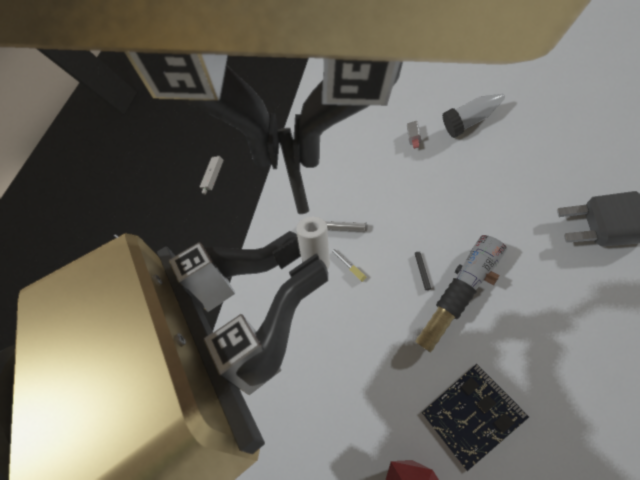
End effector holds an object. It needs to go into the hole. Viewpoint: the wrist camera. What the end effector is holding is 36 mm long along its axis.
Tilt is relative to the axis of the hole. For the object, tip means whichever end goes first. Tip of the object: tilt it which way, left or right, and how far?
5° to the left

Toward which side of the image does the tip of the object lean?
Right

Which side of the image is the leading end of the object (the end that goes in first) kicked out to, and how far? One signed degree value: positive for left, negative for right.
-5°

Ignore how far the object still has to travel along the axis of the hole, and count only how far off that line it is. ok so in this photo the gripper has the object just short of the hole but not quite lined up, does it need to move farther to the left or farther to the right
farther to the right

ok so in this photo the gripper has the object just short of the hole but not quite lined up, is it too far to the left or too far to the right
too far to the left

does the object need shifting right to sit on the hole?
yes

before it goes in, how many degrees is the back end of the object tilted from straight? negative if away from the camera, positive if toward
-16°

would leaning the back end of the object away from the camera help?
no

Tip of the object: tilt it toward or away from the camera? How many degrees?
Away, 16°

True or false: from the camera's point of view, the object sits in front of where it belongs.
False
